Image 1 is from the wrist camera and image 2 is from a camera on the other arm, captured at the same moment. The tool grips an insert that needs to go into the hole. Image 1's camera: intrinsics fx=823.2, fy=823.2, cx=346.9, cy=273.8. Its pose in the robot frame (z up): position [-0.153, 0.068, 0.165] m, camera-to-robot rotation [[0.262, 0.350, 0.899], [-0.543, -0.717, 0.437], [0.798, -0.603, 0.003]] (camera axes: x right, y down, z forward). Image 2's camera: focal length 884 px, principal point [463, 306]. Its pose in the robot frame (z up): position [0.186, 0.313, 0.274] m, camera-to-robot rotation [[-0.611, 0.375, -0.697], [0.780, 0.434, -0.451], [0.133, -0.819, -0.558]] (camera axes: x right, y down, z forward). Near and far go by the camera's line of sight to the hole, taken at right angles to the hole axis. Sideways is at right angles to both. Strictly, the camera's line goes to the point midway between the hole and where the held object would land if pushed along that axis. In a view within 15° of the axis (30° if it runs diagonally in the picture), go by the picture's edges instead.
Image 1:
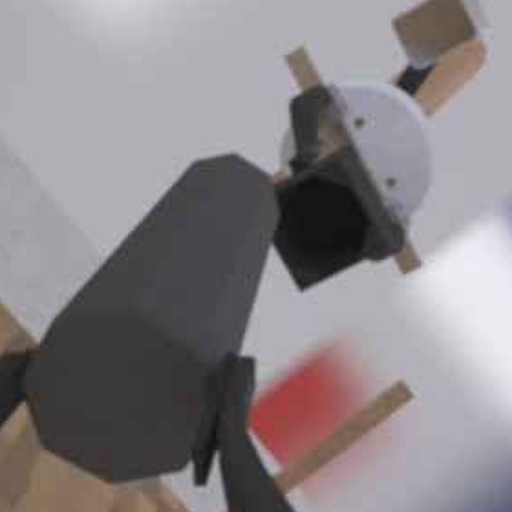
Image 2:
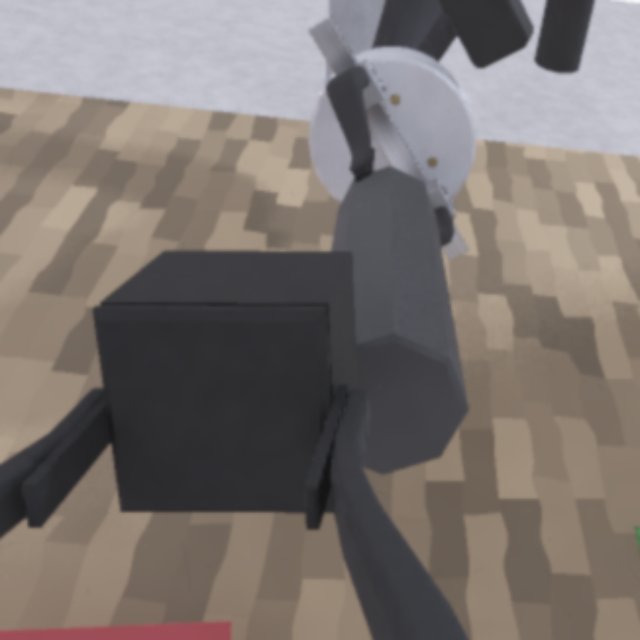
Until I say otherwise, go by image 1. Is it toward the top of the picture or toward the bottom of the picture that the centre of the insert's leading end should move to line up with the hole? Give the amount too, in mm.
9.9 mm down
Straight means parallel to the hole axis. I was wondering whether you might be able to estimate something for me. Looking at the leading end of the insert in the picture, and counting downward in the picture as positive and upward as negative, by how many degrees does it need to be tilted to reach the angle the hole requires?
+2°
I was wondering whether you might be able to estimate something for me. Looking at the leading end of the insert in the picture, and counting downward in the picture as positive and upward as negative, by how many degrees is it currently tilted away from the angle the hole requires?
-2°
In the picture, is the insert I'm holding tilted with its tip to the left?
Yes
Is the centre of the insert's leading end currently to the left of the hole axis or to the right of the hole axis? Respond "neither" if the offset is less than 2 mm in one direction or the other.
left
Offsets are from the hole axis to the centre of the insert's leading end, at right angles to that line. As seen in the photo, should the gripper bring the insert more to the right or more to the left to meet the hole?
It should bring it more to the right.
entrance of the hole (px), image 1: [319, 226]
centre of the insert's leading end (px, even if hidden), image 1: [227, 203]
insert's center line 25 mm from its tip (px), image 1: [216, 223]
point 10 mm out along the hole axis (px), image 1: [314, 233]
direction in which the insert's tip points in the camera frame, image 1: [-0.01, -0.32, 0.95]
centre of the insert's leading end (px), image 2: [388, 409]
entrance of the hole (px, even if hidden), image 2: [264, 339]
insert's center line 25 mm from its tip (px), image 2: [388, 356]
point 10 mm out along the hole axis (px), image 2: [275, 321]
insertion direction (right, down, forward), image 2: [0.00, 0.32, -0.95]
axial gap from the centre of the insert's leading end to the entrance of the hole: 11.5 mm
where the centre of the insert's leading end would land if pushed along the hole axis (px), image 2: [383, 434]
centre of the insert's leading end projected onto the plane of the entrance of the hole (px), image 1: [235, 196]
